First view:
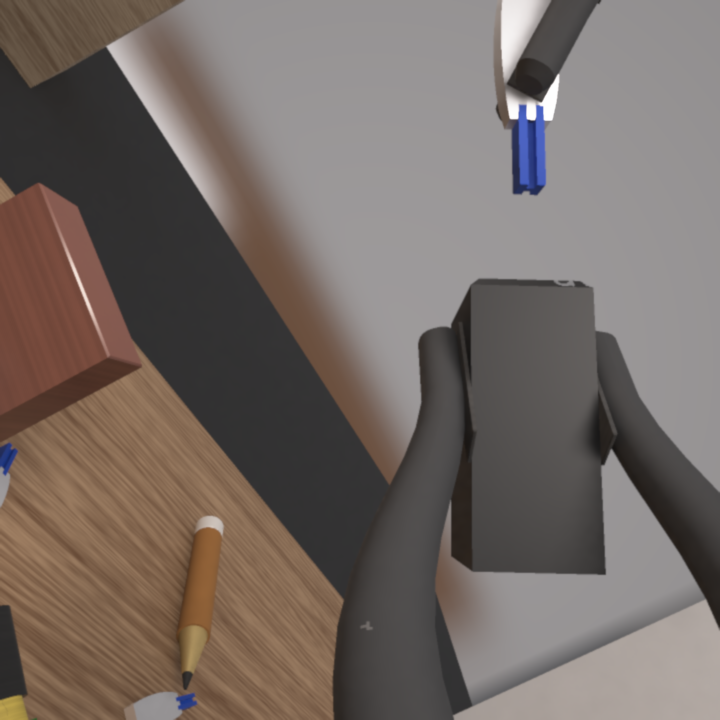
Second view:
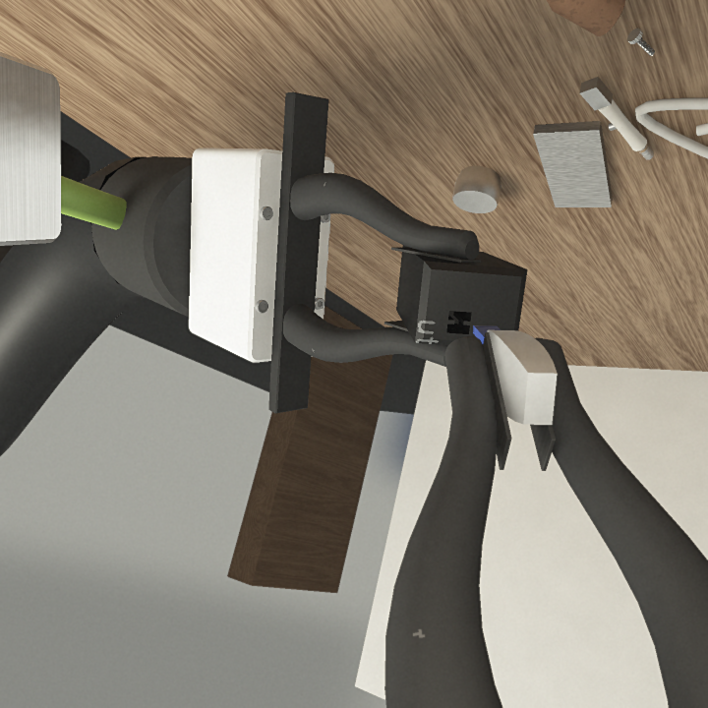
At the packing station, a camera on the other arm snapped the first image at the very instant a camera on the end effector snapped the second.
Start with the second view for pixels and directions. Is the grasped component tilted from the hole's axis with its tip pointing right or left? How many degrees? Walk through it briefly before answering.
Tip at (484, 337)
30 mm back along its center line: (513, 369)
If it were straight, that would be at (521, 371)
The difference has a component of 8.1 px left
At about 5.2 px/mm, that's 8.1 / 5.2 = 1.6 mm
Its rear end leans asin(1.6 / 30) = 3° that way, so its tip points right
=> right, 3°

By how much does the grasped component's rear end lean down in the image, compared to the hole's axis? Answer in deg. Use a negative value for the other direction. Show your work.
Tip at (484, 337)
30 mm back along its center line: (513, 369)
If it were straight, that would be at (521, 371)
The difference has a component of 2.7 px up in the image
At about 5.09 px/mm, that's 2.7 / 5.09 = 0.5 mm
Its rear end leans asin(0.5 / 30) = 1° that way, so its tip points down in the image
=> -1

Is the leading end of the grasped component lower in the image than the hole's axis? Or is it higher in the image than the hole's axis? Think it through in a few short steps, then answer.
Tip at (484, 337), hole at (459, 322)
Gap along the axis ≈ 23.0 mm
Pushed straight in, it lands at (464, 318)
Its miss has a component of 4.4 px up in the image
Scale that way ≈ 3.66 px/mm
Offset = 4.4 / 3.66 = 1.2 mm
=> higher
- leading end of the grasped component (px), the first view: (529, 190)
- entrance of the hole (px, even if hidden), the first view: (539, 294)
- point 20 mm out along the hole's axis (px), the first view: (537, 201)
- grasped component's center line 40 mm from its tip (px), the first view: (524, 13)
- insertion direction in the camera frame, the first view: [-0.02, 0.98, -0.20]
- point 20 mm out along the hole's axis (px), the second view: (475, 339)
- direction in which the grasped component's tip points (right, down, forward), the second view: [-0.01, -0.23, 0.97]
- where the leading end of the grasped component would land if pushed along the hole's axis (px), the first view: (531, 296)

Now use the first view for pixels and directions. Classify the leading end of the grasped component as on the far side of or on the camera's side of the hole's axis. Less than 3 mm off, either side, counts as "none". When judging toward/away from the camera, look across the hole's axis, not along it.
none

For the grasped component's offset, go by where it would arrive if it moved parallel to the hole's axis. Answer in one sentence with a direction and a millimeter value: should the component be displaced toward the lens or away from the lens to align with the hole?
It should be displaced 0.9 mm toward the lens.
